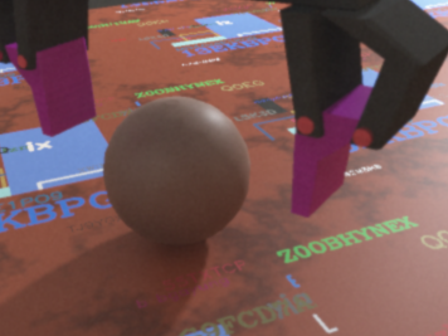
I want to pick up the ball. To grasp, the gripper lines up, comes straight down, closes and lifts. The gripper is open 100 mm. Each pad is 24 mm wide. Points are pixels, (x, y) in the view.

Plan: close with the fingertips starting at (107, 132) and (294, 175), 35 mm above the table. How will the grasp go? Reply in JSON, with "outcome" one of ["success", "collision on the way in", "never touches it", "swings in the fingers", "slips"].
{"outcome": "success"}
